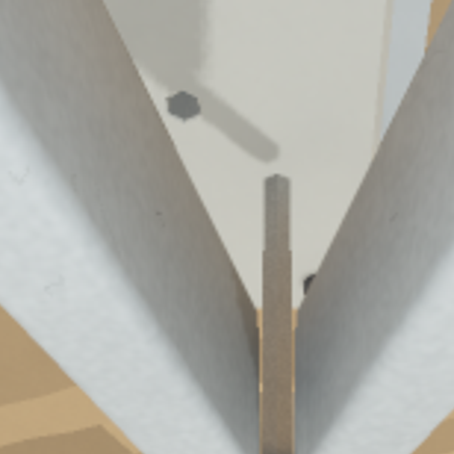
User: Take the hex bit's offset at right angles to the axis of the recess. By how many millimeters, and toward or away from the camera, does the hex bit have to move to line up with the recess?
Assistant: 5.8 mm toward the camera.

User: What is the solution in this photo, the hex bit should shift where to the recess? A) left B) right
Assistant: A

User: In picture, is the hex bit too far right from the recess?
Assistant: Yes

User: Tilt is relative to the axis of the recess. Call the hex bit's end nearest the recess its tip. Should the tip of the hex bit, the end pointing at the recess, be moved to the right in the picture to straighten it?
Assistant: Yes

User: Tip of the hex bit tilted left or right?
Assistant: Left
